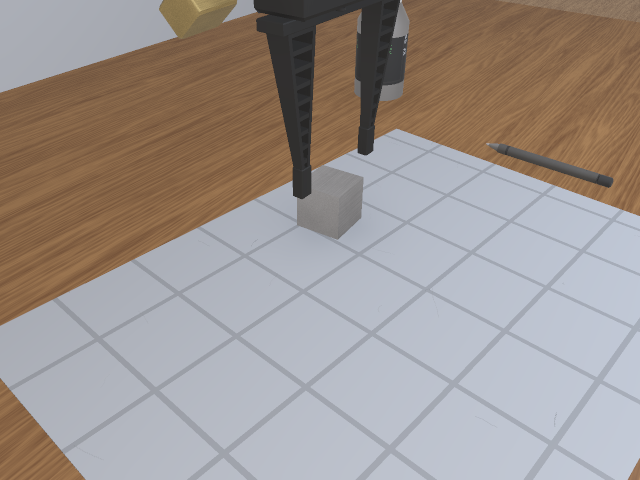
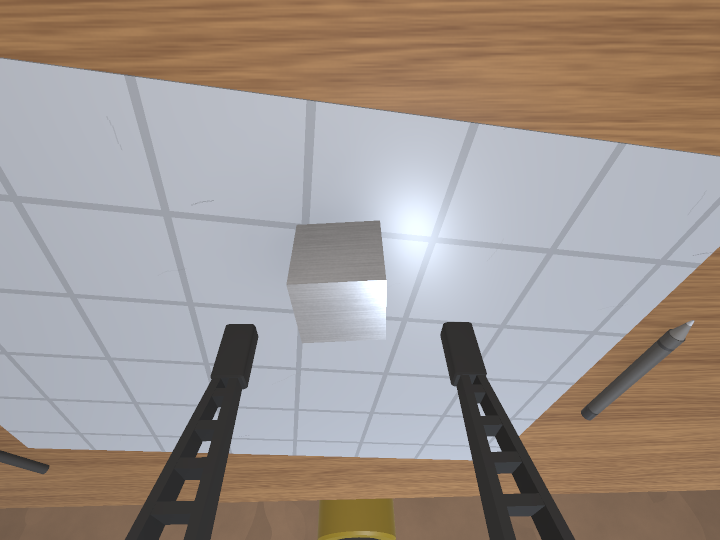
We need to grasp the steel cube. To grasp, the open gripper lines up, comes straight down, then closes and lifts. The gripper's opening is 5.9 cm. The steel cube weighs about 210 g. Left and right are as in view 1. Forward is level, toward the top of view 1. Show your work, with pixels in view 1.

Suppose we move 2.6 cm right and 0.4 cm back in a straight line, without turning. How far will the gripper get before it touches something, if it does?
Path of the gripper's tip: (335, 172) to (378, 175)
Height above the table: 3.5 cm to 3.5 cm
Nothing is in the way.
Answer: All the way
